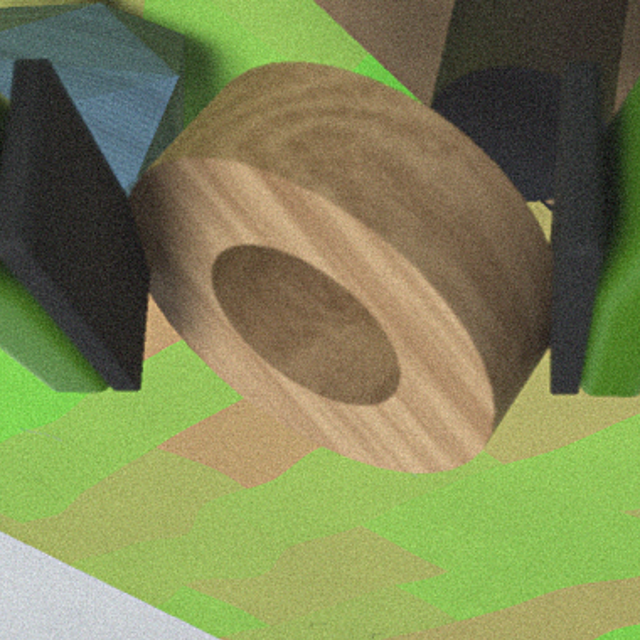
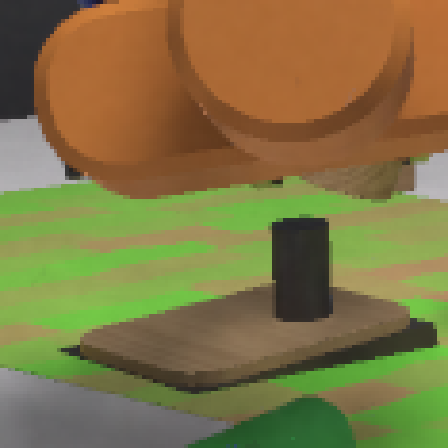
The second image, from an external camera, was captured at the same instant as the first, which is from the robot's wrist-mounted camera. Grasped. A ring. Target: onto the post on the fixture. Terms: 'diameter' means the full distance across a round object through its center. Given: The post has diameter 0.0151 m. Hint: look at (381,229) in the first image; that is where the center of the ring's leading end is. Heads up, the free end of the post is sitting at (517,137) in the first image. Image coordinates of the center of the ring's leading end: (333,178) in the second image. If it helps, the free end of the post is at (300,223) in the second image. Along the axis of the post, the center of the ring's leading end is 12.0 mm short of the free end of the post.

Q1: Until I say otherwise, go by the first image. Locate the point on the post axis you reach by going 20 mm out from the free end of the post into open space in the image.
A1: (482,327)
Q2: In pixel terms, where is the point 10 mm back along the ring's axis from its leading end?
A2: (312,318)
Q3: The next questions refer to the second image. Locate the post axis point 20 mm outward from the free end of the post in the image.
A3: (297,149)
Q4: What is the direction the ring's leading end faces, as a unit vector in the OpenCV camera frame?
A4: [-0.35, 0.93, 0.10]
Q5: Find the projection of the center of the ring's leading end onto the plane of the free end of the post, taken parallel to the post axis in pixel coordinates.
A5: (335,222)
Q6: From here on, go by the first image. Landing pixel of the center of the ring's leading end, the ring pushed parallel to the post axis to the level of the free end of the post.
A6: (408,122)
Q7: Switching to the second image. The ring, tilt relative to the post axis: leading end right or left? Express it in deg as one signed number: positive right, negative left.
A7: -20
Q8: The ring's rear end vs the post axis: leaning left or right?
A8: Right
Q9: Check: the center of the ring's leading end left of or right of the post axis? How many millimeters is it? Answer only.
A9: 9.1 mm right
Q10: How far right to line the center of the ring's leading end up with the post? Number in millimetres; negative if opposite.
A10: -9.1
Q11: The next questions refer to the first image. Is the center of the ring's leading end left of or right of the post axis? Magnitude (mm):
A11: 9.0 mm left
